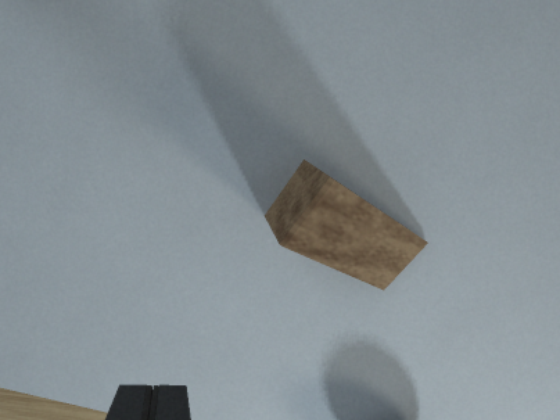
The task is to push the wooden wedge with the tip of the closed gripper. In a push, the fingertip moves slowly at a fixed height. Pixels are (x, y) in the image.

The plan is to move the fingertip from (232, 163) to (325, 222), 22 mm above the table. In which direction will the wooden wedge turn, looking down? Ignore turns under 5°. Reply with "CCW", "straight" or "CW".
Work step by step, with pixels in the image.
In the image, it goes mostly right.
The center of mass is at (337, 226). Projected to the push's height, it's at (346, 234).
The push's line passes through the center of mass.
Pushing right, through the center of mass, slides it with almost no turn.
Answer: straight
